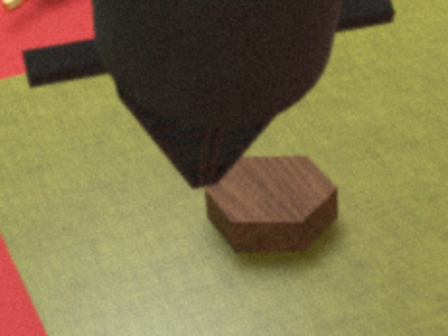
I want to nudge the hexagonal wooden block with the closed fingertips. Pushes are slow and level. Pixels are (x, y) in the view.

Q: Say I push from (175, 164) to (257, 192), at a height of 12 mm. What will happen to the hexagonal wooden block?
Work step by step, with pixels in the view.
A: In the view, it goes mostly right.
The center of mass is at (271, 202). Projected to the push's height, it's at (271, 197).
The push's line passes through the center of mass.
Pushing right, through the center of mass, slides it with almost no turn.
Answer: It slides along with almost no turn.
